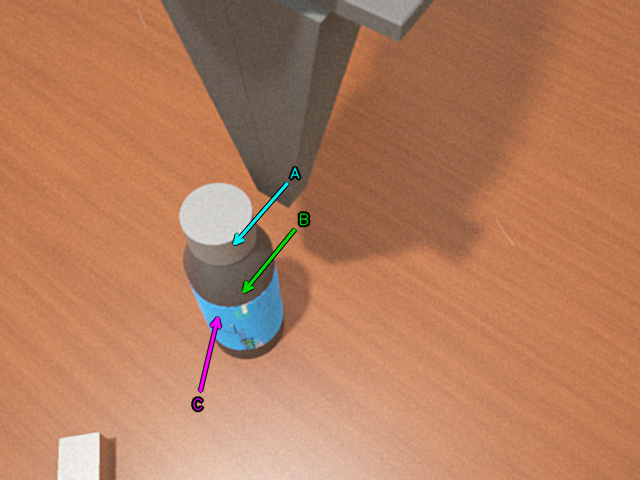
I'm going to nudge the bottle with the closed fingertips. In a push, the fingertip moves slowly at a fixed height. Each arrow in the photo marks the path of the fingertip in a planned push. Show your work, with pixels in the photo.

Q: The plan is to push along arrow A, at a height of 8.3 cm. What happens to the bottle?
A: Center of mass: (236, 283)
Path: (286, 183) to (235, 243)
The push is 8.3 cm up, and the edge of the base is 2.0 cm past the center of mass.
Tipping takes table friction over about 0.2, and most tables have more.
Answer: It starts to tip over.
